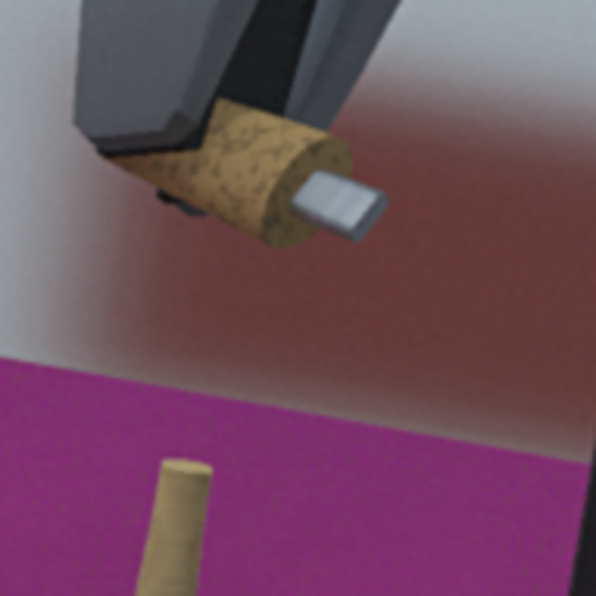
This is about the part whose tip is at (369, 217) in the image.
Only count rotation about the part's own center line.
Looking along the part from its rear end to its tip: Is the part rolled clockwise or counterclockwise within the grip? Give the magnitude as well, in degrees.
11° counterclockwise
